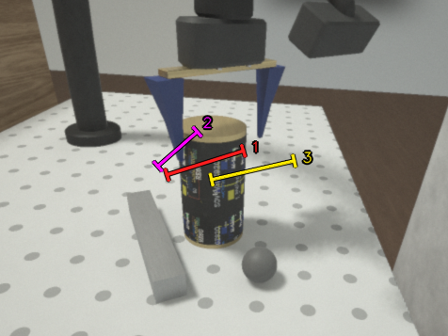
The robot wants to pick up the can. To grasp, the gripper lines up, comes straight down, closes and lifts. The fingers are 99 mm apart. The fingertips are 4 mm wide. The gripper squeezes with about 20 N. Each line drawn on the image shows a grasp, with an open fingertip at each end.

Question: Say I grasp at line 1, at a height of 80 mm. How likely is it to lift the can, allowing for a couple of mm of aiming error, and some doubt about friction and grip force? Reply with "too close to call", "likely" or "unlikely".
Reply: likely
